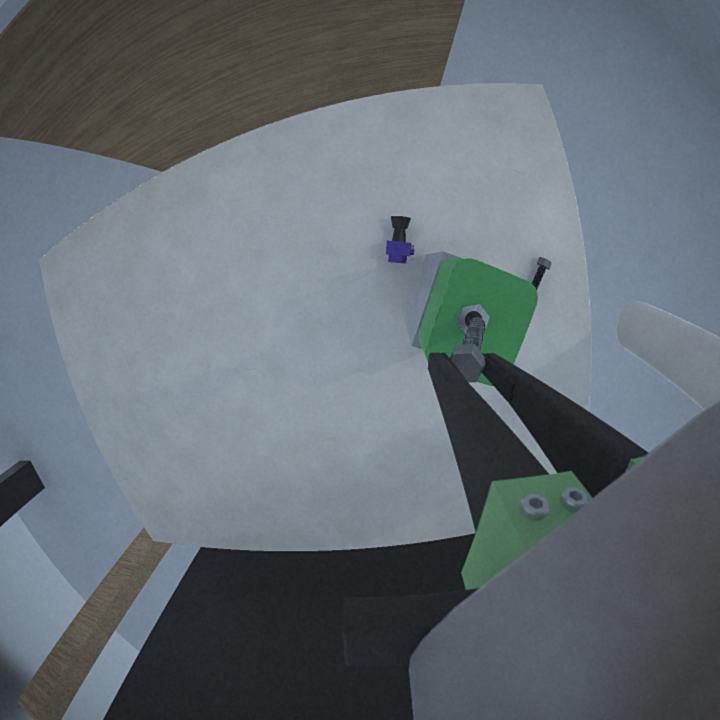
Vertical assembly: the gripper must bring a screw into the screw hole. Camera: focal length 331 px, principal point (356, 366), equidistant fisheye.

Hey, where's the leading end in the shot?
(477, 324)

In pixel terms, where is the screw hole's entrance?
(473, 320)

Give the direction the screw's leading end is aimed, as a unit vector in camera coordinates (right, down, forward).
[0.42, -0.44, 0.80]

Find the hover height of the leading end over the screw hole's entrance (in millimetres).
4.9 mm

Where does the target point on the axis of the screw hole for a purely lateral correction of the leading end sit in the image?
(475, 321)

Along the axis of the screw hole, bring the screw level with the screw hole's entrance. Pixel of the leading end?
(475, 323)

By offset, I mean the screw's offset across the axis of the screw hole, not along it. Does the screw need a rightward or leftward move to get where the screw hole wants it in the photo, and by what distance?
Leftward, 1.4 mm

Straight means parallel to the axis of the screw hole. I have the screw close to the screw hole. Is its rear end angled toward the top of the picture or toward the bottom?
Bottom

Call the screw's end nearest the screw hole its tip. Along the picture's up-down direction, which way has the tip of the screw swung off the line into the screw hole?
Upward

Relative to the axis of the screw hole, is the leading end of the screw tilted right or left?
Right

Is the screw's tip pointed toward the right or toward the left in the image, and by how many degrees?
Toward the right, 19.5°

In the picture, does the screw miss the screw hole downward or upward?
It misses downward in the picture.

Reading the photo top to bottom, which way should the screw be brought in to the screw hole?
Toward the top

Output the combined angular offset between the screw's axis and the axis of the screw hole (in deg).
21.9°
